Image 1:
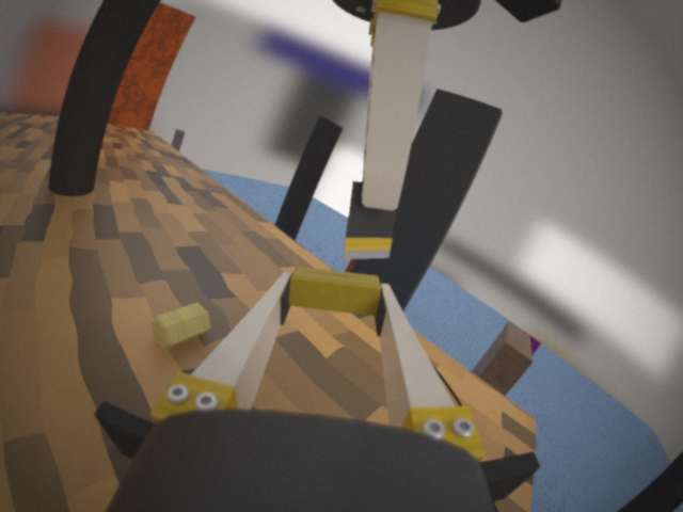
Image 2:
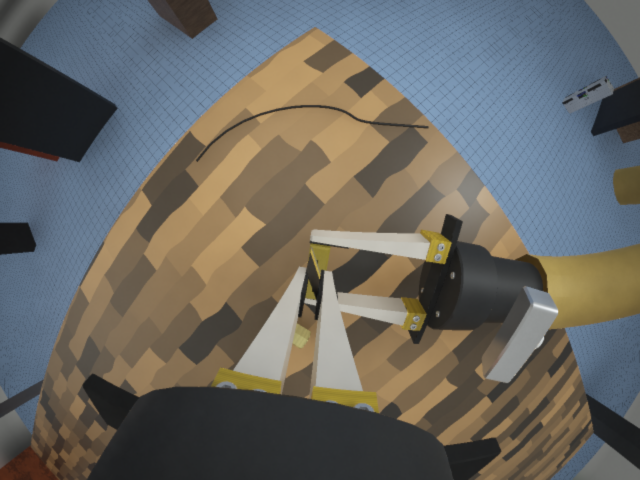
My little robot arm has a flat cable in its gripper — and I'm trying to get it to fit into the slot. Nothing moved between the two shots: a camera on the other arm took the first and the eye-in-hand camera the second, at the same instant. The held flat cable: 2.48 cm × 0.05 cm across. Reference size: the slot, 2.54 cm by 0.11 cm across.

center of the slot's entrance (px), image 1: [334, 274]
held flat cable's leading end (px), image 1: [366, 258]
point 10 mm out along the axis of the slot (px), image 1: [336, 255]
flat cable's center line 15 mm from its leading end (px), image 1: [371, 227]
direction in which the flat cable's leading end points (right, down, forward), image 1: [-0.11, 0.94, 0.33]
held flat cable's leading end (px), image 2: [317, 264]
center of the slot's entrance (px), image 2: [314, 276]
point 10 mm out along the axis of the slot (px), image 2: [313, 283]
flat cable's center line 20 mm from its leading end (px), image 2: [315, 278]
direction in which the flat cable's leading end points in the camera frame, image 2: [0.06, -0.34, 0.94]
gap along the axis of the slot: 10.4 mm
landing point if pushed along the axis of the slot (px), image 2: [318, 258]
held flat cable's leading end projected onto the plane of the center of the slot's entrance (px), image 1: [363, 278]
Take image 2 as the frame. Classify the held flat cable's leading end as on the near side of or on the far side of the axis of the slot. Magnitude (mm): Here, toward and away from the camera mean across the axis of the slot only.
14.5 mm to the near side
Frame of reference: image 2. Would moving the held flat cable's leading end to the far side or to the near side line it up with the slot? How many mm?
14.5 mm to the far side
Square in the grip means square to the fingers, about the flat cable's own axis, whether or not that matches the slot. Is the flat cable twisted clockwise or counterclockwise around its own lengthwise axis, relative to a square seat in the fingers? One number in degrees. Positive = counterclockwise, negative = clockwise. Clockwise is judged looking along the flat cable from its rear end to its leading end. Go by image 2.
25
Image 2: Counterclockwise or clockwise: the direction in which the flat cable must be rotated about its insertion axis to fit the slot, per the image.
clockwise
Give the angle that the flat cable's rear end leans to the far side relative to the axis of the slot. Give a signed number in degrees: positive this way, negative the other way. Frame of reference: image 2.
0
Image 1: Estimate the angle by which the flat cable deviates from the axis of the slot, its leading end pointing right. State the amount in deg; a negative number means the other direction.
0
